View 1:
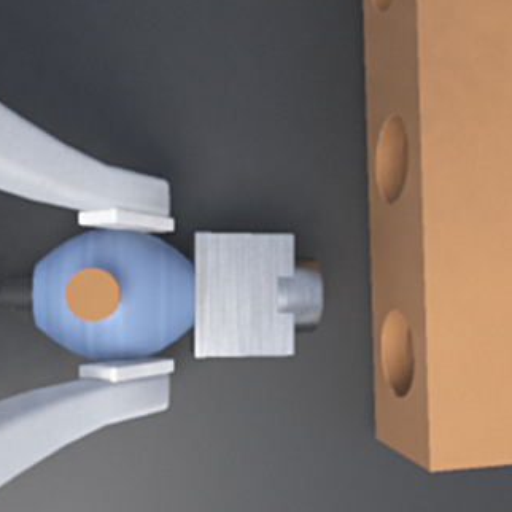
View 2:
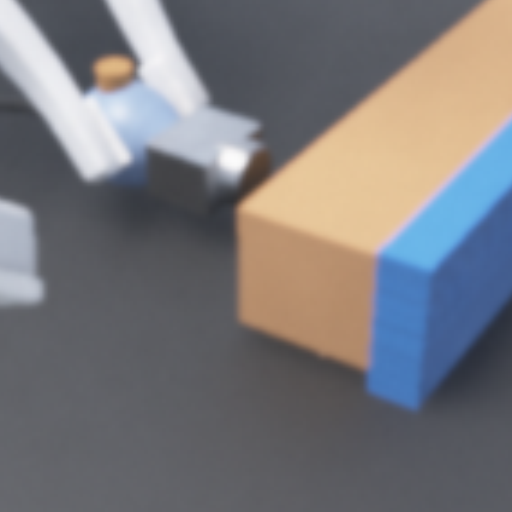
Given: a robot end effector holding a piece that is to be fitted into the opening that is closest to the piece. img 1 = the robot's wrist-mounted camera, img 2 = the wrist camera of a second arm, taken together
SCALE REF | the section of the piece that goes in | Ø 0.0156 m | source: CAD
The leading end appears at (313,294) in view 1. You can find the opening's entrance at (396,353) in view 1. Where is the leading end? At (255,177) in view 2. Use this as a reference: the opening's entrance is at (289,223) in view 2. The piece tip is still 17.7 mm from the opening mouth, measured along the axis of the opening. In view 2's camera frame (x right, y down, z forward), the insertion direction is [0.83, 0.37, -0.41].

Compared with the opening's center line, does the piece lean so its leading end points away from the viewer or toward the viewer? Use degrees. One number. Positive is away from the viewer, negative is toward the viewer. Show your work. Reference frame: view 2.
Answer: Leading end at (255,177)
30 mm back along its center line: (157,143)
If it were straight, that would be at (154,144)
The difference has a component of 1.6 px away from the viewer
At about 2.19 px/mm, that's 1.6 / 2.19 = 0.7 mm
Its back end leans asin(0.7 / 30) = 1° that way, so its leading end points toward the viewer
Answer: -1

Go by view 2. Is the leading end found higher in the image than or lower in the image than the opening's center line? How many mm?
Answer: 7.5 mm higher

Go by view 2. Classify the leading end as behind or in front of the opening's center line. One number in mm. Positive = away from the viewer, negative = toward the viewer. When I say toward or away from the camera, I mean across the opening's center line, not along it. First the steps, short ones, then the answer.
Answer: View 2: leading end at (255,177), opening at (289,223)
View 1: leading end at (313,294), opening at (396,353)
Let g be the gap along the axis, d the offset away from view 2's camera, and s the offset downward in view 2
s ≈ -7.5 mm
In view 2 it looks 11.4 mm out along the axis: 0.9 g - 0.44 d - 0.01 s = 11.4
In view 1 it looks -12.8 mm across the axis (down is positive): -0.87 d + 0.49 s = -12.8
Solving: g = 17.7 mm, d = 10.5 mm
Answer: +10.5
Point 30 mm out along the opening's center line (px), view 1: (255,361)
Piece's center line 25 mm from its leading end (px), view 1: (189,294)
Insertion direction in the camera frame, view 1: [0.98, -0.03, 0.21]
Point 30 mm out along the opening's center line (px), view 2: (182,187)
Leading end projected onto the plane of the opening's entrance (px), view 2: (318,198)
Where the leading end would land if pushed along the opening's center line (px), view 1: (395,292)

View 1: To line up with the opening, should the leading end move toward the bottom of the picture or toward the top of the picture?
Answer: Down
